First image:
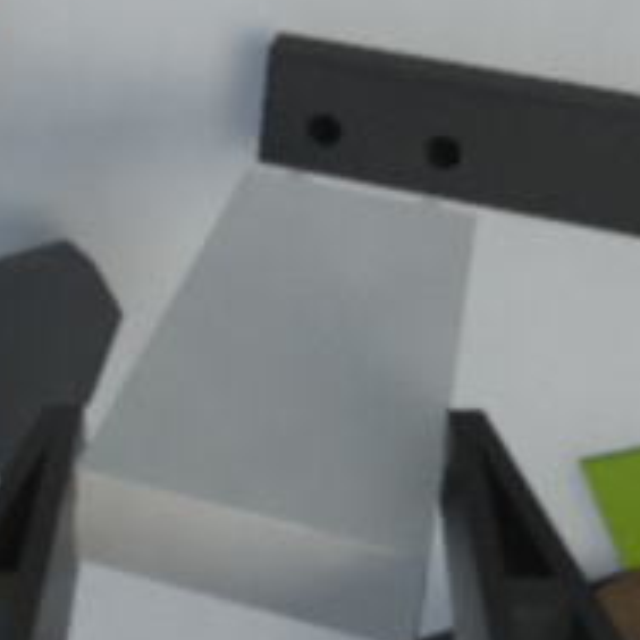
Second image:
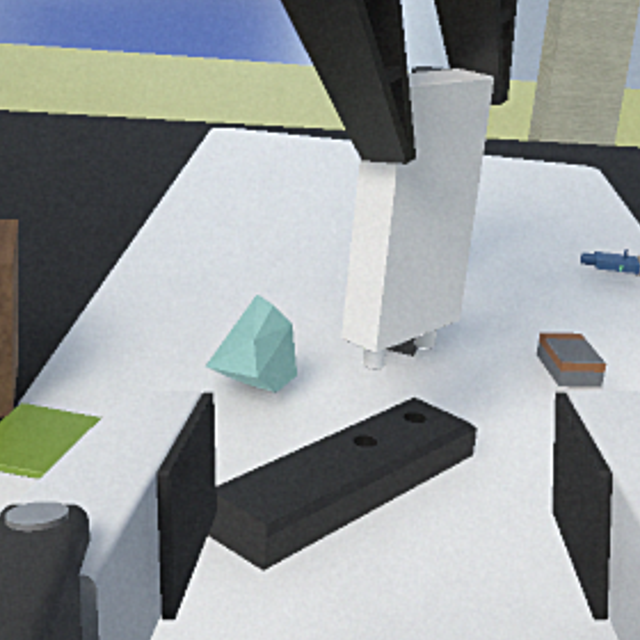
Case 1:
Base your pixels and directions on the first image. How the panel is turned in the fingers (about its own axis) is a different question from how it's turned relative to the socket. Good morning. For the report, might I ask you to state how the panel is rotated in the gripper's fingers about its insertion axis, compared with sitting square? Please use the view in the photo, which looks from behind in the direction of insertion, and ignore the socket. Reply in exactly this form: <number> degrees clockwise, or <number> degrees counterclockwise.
5 degrees clockwise

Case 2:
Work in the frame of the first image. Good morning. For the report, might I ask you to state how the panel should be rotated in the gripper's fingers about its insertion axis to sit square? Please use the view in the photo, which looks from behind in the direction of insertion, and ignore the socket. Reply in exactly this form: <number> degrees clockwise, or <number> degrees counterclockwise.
5 degrees counterclockwise

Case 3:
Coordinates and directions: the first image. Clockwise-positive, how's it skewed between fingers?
+5°
